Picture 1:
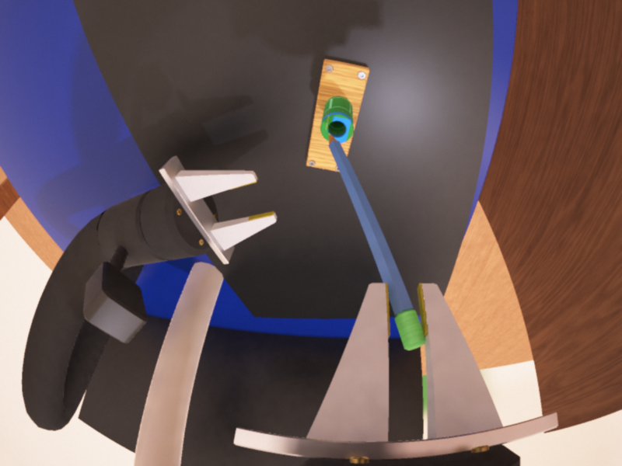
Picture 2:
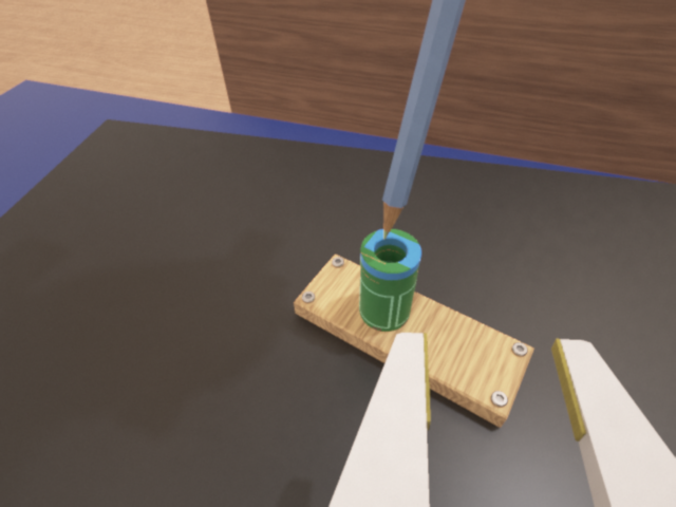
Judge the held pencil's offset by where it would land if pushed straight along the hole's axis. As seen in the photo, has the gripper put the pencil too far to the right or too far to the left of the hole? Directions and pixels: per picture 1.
It has put it too far to the left.

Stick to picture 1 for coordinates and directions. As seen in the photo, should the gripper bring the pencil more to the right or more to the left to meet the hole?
It should bring it more to the right.

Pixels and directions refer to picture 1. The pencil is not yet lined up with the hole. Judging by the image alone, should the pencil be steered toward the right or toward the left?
Toward the right

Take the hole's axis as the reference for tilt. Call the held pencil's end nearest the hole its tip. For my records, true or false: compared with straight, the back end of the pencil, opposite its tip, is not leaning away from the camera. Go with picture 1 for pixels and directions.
False

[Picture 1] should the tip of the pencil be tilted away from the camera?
yes

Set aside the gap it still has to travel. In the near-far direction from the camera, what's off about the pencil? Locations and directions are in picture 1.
It's too near the camera.

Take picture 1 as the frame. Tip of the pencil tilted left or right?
Left

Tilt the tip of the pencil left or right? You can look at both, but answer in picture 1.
Right
